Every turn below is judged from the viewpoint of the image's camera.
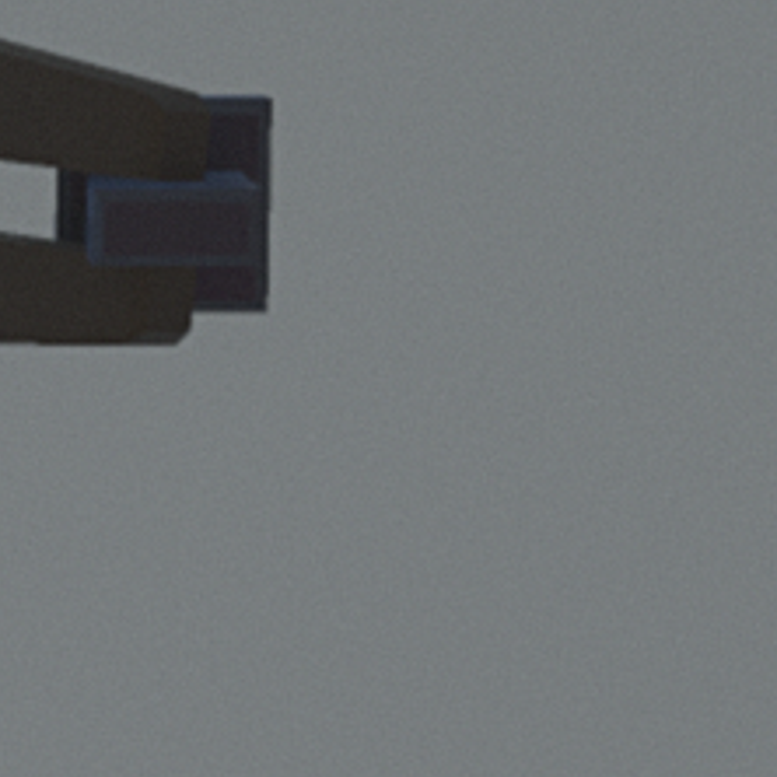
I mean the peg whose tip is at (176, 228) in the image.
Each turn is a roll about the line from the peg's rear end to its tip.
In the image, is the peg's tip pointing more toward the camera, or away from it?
Toward

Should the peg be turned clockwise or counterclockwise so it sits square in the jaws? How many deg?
Clockwise, 4 deg
